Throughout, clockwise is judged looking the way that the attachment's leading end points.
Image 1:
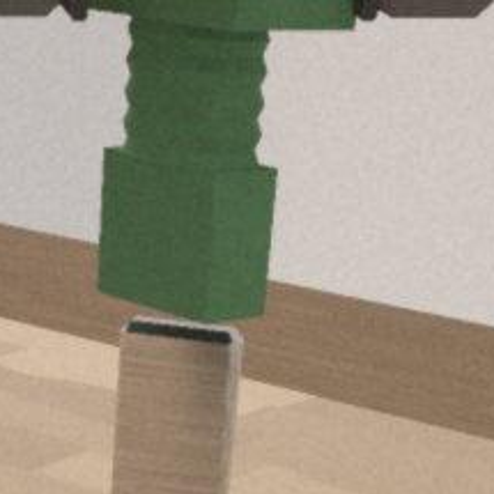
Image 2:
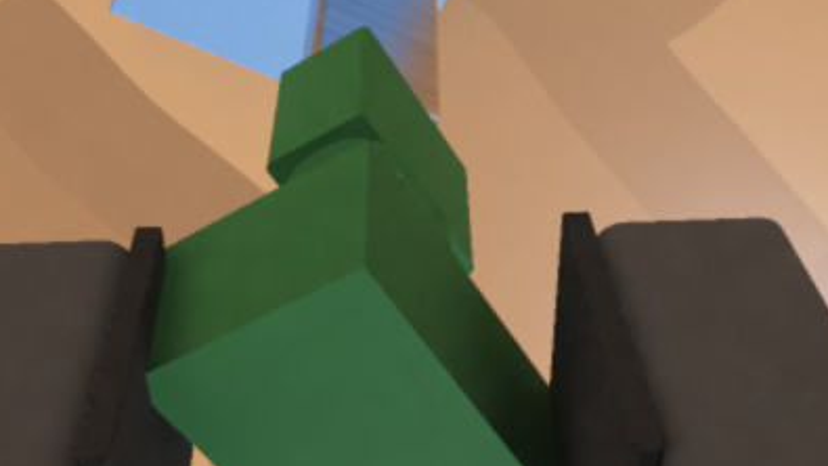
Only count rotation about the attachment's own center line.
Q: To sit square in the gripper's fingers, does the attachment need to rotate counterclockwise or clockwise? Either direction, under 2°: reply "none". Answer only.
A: Clockwise

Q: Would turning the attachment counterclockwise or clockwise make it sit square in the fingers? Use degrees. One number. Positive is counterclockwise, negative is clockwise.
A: -30.9
